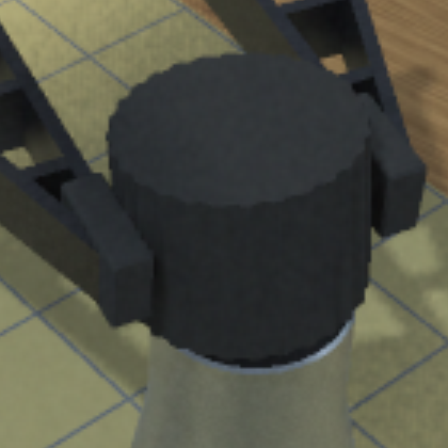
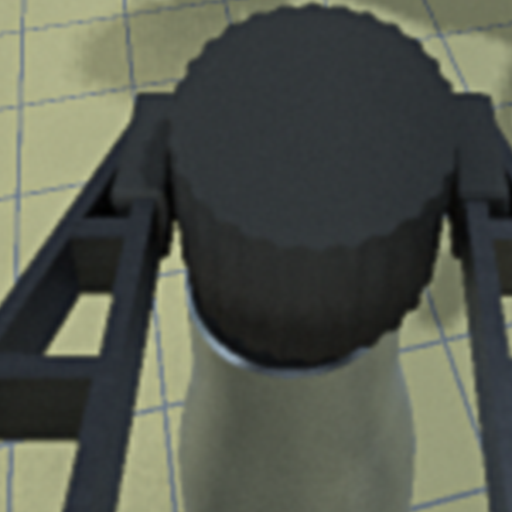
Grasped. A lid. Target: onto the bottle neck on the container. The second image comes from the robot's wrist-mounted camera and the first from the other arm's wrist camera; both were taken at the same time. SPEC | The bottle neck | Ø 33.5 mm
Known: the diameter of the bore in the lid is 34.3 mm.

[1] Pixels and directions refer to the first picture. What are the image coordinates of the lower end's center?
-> x=246, y=275
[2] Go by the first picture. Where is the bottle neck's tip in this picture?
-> x=252, y=293
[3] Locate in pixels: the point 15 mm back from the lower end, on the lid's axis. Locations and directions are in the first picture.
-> x=242, y=200
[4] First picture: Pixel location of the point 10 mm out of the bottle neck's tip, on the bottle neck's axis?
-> x=255, y=248
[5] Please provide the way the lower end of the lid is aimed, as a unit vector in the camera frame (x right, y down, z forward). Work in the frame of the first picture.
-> [0.05, 0.76, 0.65]
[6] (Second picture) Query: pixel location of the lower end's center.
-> x=310, y=229
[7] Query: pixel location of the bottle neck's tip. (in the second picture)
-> x=295, y=267
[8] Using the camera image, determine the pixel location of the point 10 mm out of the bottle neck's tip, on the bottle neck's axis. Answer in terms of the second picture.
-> x=294, y=225
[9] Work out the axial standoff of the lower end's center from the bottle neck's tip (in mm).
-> 6.6 mm
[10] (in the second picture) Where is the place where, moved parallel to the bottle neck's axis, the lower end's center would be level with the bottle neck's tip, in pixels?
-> x=310, y=257
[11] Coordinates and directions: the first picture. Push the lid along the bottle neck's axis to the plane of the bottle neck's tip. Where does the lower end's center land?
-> x=245, y=304
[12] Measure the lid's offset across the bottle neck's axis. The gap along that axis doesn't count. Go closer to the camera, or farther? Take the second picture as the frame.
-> Closer.
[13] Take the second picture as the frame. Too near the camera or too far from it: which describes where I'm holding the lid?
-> Too far from it.
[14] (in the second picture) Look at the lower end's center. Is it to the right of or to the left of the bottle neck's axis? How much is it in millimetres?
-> right, 2.4 mm
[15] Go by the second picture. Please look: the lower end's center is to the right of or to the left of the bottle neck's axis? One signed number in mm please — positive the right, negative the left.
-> 2.4
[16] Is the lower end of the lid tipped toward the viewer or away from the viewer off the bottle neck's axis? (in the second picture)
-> away
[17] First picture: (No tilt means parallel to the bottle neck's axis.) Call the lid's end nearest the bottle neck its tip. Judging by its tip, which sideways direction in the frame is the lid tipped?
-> Right
